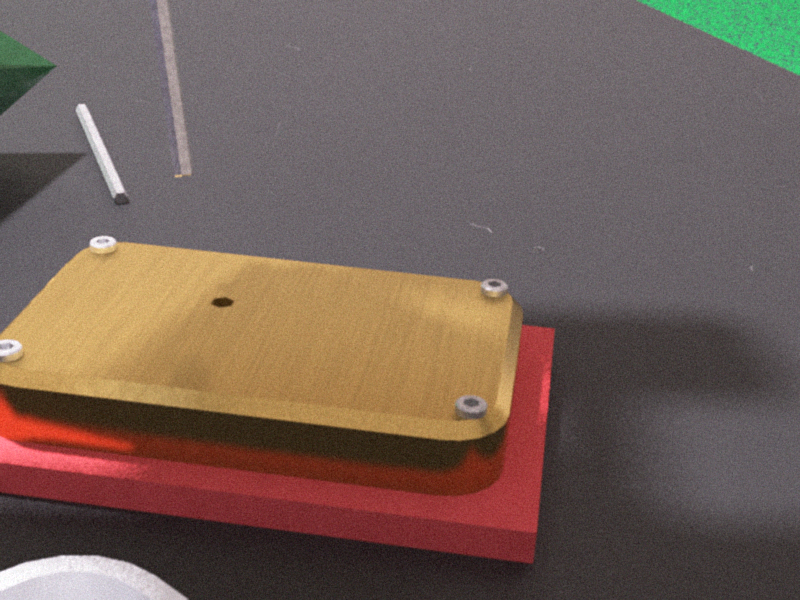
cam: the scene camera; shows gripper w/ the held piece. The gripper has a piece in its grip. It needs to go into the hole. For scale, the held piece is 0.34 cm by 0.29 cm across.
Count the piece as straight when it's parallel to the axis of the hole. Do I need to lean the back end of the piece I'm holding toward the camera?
Yes.
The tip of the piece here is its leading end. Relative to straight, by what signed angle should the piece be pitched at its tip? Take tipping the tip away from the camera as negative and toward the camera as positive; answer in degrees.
-20°
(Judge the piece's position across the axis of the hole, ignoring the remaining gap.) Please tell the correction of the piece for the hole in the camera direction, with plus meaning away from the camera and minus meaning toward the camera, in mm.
-10.6 mm
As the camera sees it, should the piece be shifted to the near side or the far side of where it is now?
the near side
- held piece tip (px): [184, 175]
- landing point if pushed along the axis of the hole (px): [187, 275]
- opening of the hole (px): [222, 302]
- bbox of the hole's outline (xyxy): [210, 297, 234, 307]
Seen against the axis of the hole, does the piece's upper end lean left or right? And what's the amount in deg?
left, 7 degrees
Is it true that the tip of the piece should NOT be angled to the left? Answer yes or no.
no
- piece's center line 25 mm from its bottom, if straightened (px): [180, 27]
